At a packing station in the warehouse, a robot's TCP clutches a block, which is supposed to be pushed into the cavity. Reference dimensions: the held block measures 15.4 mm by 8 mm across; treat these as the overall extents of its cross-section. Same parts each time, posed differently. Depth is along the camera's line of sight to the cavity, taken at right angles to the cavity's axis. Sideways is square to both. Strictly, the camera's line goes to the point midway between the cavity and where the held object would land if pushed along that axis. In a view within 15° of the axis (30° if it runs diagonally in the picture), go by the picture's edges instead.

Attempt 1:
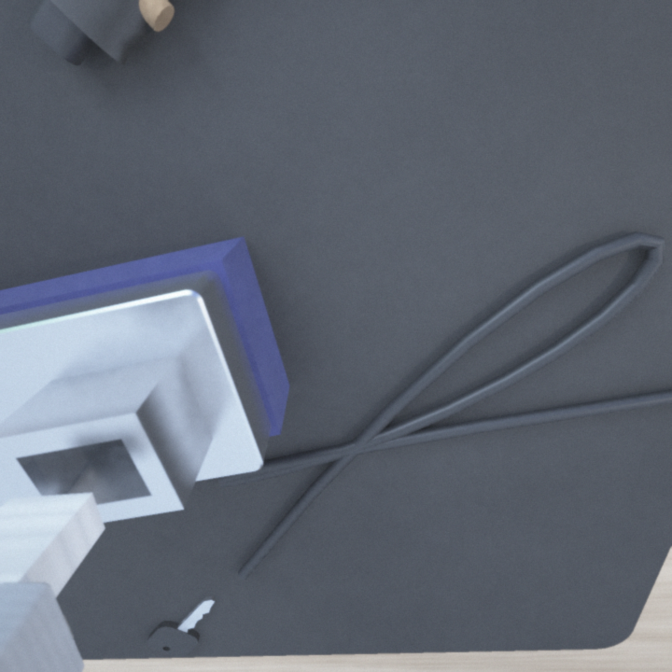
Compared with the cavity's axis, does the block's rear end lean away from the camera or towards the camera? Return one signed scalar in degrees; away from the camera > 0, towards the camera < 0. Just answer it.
-3.0

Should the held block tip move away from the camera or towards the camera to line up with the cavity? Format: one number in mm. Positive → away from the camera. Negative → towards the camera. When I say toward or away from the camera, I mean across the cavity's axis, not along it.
0

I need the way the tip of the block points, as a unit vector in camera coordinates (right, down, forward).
[0.03, -0.34, 0.94]

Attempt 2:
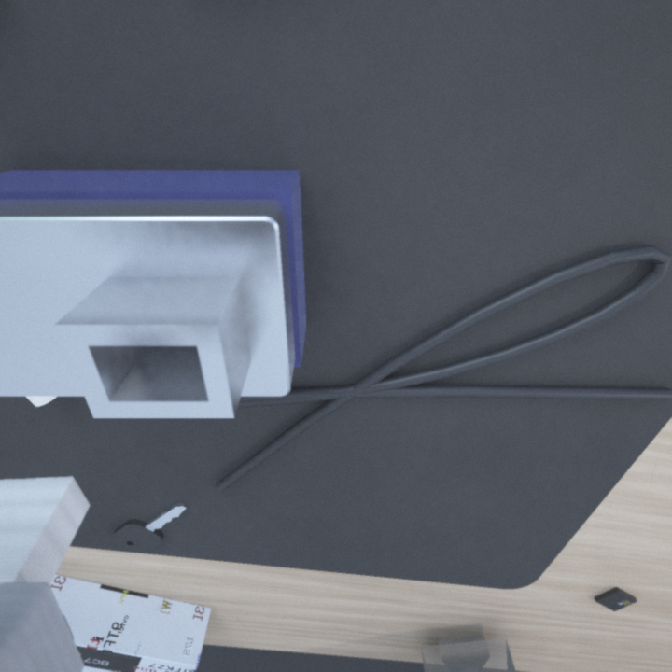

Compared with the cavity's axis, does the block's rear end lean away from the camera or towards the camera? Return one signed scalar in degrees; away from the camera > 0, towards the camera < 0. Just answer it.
0.6

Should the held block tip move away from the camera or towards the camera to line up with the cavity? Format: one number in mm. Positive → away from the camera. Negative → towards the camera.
-14

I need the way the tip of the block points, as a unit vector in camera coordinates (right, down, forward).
[-0.04, -0.57, 0.82]

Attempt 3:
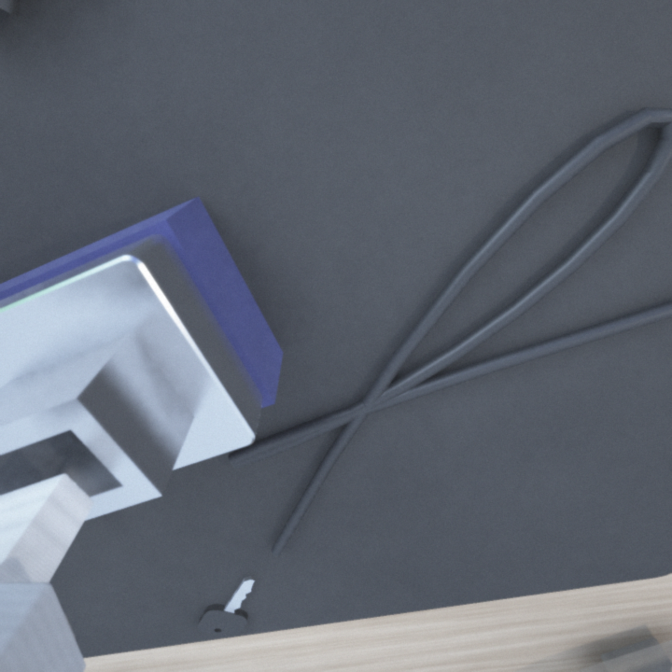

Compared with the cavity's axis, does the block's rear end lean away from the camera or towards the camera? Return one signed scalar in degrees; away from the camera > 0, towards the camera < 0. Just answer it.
0.0

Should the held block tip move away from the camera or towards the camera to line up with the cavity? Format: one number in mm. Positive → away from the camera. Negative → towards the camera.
-1

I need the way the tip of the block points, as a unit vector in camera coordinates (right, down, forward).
[-0.03, -0.48, 0.88]

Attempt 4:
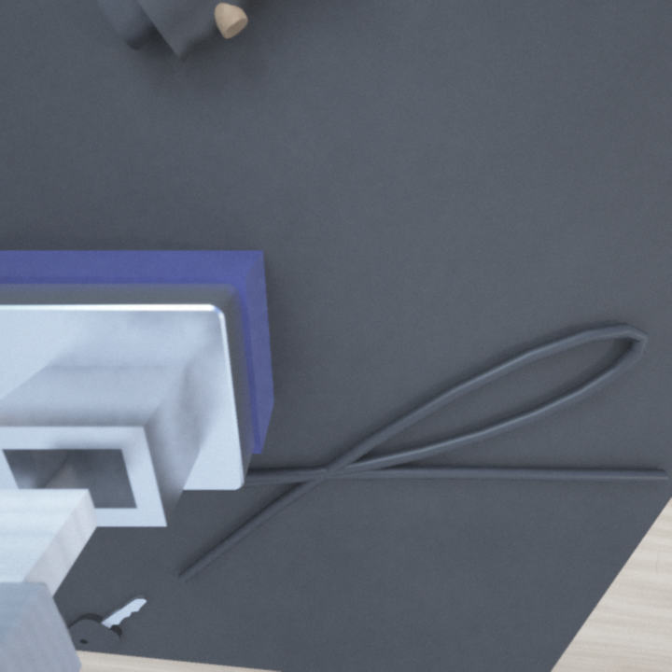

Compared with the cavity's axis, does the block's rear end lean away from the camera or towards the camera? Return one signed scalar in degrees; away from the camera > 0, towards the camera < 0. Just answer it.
0.0

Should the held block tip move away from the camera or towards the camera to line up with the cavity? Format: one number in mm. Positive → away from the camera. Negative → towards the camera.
0

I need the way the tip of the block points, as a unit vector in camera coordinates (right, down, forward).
[0.00, -0.42, 0.91]

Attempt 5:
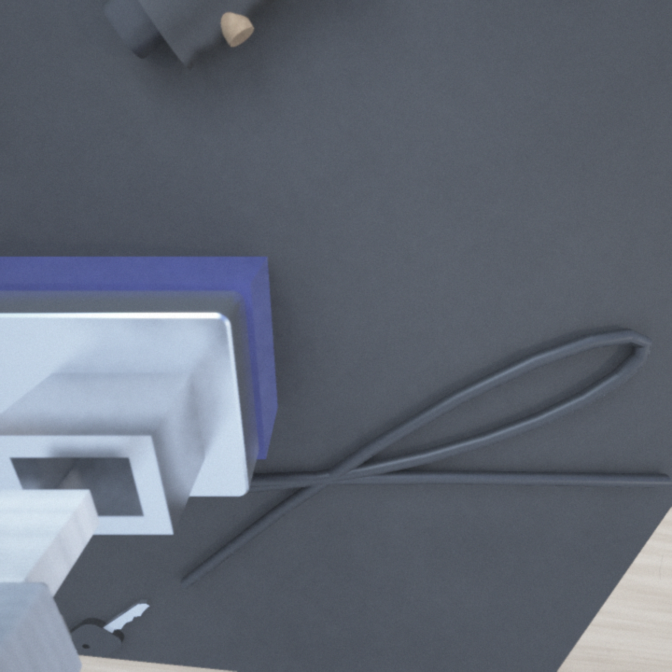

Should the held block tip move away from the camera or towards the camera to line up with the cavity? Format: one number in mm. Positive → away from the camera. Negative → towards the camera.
0

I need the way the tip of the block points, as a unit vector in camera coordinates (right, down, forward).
[0.01, -0.41, 0.91]
